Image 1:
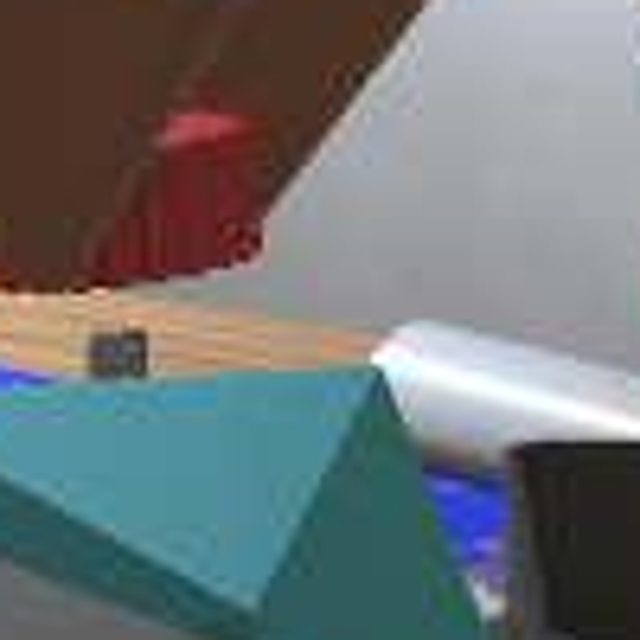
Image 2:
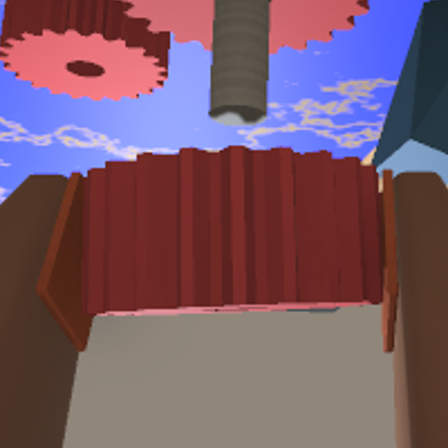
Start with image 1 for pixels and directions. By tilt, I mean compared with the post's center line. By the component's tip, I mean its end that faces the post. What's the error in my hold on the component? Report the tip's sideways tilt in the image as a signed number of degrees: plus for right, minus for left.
6.3°
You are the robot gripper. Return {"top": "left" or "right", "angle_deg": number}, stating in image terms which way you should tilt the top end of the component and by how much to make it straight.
{"top": "right", "angle_deg": 6.3}
